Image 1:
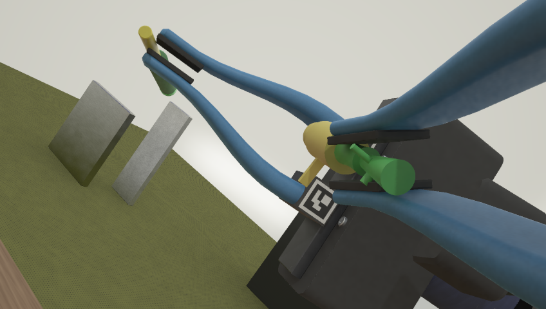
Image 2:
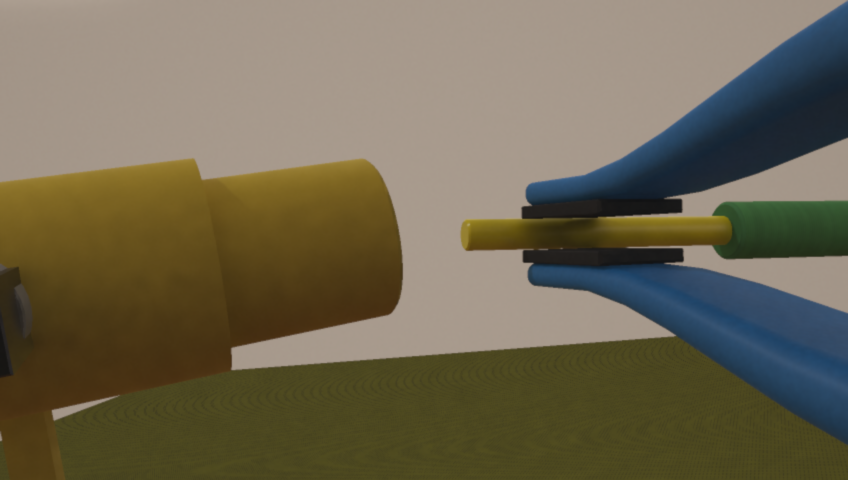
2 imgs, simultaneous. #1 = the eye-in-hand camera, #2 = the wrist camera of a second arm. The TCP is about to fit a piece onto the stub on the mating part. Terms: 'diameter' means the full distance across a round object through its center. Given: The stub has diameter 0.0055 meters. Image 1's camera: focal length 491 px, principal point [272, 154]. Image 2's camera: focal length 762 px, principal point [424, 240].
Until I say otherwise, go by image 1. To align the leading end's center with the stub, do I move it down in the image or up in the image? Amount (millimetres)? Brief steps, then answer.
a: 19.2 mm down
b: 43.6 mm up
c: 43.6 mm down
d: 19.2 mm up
Leading end at [316, 136], stub at [145, 31]
Gap along the axis ≈ 29.8 mm
Pushed straight on, it lands at [300, 141]
Its miss has a component of 105.5 px down in the image
Scale that way ≈ 2.42 px/mm
Offset = 105.5 / 2.42 = 43.6 mm
So: b
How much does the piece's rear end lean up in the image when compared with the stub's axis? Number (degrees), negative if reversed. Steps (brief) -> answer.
Leading end at [316, 136]
50 mm back along its center line: [361, 159]
If it were straight, that would be at [361, 124]
The difference has a component of 34.3 px down in the image
At about 3.84 px/mm, that's 34.3 / 3.84 = 8.9 mm
Its rear end leans asin(8.9 / 50) = 10° that way, so its leading end points up in the image
So: -10
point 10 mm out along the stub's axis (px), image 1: [142, 24]
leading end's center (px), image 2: [376, 236]
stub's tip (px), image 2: [464, 235]
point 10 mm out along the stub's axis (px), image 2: [408, 236]
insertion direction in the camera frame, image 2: [0.97, -0.02, 0.24]
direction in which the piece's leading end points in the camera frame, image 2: [0.93, -0.16, 0.34]
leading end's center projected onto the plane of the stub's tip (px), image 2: [764, 229]
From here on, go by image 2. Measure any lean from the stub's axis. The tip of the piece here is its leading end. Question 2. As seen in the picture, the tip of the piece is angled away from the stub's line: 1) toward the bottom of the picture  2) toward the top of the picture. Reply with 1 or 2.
2
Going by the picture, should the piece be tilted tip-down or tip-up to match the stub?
tip-down
